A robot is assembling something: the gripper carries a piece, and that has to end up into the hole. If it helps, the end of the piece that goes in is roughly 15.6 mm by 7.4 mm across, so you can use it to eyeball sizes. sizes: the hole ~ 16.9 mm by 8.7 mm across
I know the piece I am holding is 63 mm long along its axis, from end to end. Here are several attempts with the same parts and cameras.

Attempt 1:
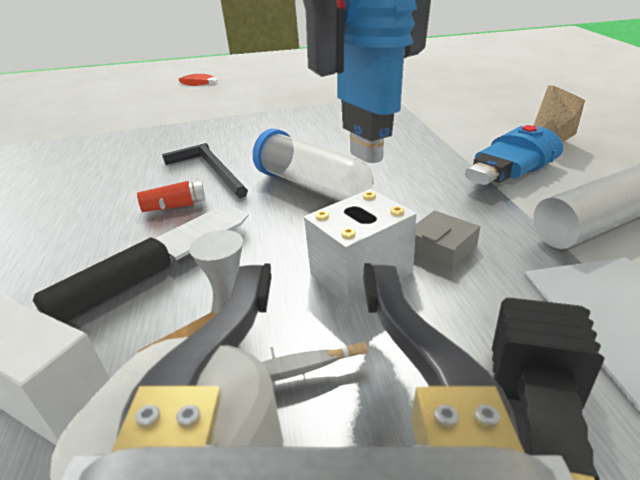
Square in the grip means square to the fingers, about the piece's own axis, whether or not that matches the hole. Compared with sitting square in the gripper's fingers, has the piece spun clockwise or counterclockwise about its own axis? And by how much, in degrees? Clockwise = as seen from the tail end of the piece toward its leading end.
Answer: 0°
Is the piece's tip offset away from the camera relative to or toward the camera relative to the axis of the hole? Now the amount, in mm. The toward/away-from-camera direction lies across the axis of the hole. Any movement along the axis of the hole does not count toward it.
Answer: toward, 2.1 mm
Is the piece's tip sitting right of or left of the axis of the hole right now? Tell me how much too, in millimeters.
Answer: right, 2.8 mm
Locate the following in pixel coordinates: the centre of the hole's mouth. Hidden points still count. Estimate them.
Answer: (360, 215)
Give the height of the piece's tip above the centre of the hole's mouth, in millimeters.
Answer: 26.4 mm

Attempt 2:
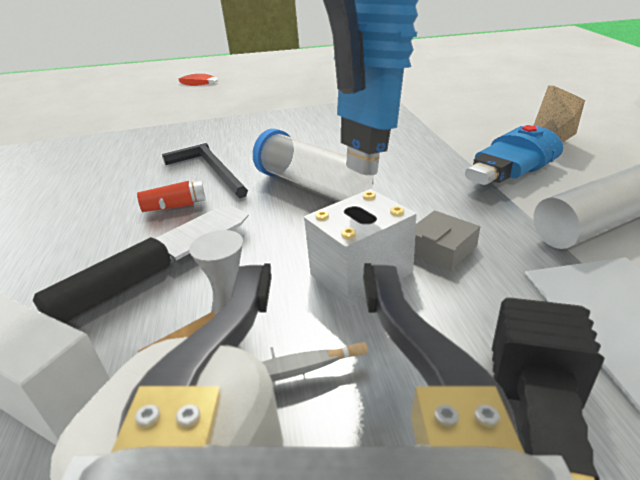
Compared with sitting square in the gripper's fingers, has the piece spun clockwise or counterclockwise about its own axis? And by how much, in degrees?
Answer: clockwise, 26°
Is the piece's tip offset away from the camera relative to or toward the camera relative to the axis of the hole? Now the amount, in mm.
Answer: away, 6.1 mm
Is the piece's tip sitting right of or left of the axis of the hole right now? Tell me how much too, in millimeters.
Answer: right, 1.0 mm
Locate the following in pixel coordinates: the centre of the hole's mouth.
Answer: (360, 215)
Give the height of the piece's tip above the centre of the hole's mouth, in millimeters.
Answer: 17.2 mm

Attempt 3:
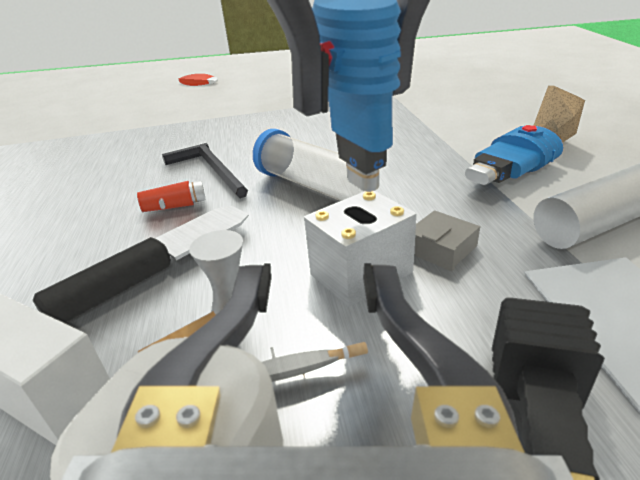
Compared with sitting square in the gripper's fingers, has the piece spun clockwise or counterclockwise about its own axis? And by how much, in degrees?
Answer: 0°
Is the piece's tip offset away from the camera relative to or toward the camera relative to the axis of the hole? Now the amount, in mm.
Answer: toward, 1.7 mm
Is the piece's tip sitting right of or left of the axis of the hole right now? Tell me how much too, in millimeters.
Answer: right, 1.5 mm
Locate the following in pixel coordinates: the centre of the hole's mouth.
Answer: (360, 215)
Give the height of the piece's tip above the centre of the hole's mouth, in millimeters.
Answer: 15.2 mm

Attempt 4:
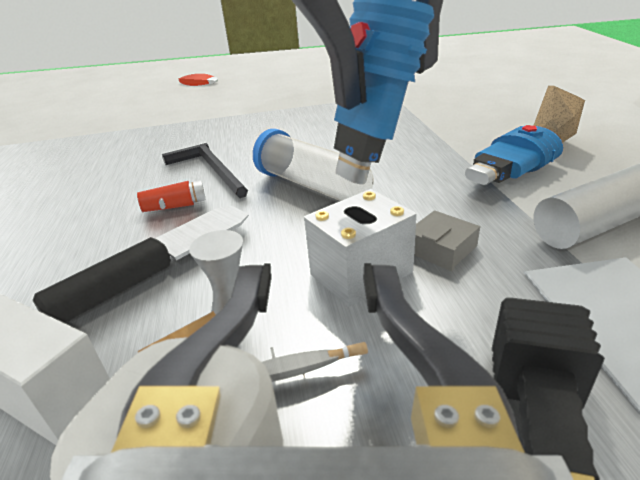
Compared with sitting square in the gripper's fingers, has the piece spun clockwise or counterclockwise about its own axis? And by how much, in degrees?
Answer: 0°
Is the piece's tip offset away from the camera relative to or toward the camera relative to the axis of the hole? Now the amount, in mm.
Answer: away, 3.7 mm
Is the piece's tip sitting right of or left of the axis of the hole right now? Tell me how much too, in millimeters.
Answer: left, 3.5 mm
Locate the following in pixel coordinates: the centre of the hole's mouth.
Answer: (360, 215)
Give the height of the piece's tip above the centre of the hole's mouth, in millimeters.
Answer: 14.9 mm

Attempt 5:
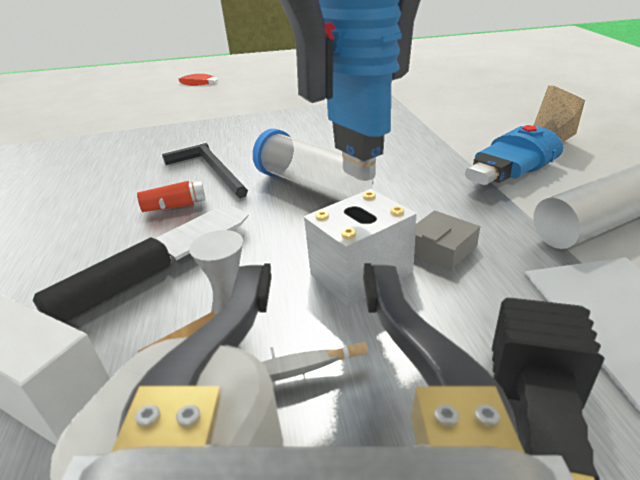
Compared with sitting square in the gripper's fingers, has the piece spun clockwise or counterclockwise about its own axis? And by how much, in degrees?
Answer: 0°
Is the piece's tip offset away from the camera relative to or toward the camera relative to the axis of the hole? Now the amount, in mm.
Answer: 0.0 mm
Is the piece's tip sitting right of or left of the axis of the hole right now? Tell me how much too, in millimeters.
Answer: 0.0 mm
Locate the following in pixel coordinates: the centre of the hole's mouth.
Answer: (360, 215)
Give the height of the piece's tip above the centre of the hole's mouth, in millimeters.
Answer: 18.6 mm

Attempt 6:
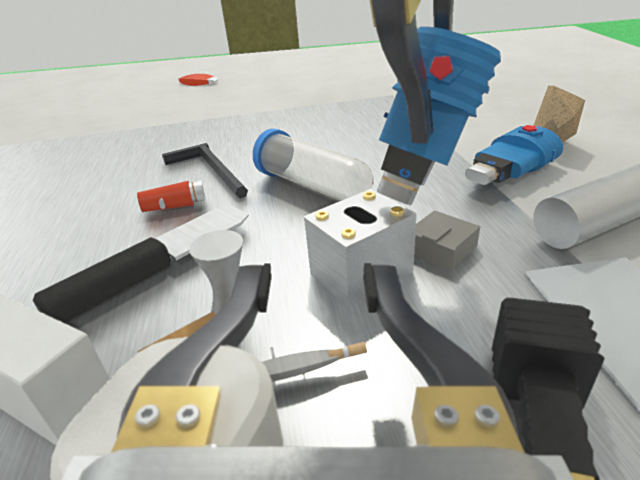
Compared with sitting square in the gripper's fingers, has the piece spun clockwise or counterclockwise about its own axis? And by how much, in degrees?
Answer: clockwise, 12°
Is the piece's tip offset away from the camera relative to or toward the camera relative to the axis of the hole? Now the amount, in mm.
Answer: away, 5.2 mm
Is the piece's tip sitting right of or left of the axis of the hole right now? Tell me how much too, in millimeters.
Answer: right, 13.6 mm
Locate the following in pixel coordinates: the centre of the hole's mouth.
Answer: (360, 215)
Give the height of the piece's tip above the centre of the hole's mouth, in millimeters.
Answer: 4.5 mm
